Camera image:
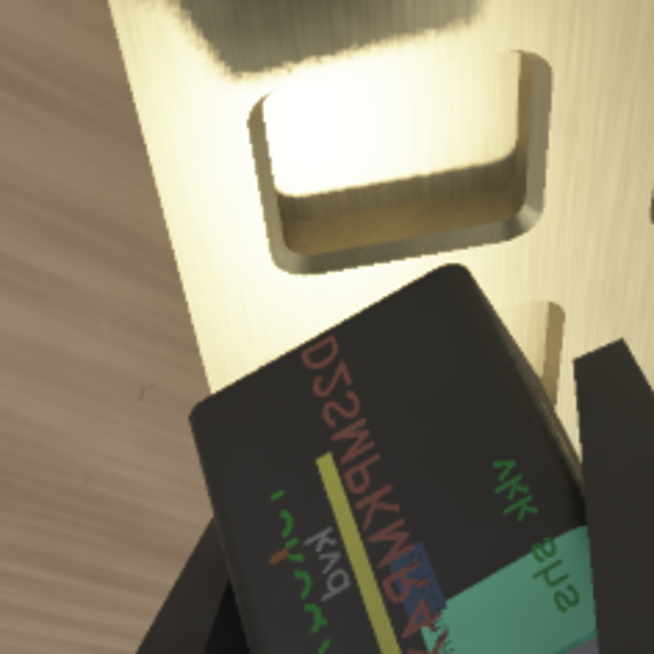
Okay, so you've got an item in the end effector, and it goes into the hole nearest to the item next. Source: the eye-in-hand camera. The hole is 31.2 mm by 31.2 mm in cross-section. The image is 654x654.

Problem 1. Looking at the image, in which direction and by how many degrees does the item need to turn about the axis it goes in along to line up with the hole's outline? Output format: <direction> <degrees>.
clockwise 19
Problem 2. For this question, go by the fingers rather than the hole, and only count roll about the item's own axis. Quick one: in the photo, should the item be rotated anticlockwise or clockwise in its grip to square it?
It should be rotated anticlockwise in its grip.
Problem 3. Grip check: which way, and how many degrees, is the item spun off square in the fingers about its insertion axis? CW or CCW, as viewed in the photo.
CW 6°
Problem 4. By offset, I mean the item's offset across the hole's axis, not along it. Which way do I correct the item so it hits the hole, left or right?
right
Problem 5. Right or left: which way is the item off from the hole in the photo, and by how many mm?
Left, 8.2 mm
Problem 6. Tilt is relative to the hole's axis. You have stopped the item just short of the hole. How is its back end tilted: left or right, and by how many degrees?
Right, 10°
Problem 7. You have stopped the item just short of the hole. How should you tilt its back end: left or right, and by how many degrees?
Left, 10°
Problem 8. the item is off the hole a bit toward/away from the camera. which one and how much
toward, 3.0 mm
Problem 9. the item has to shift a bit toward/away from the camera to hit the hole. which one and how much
away, 3.0 mm
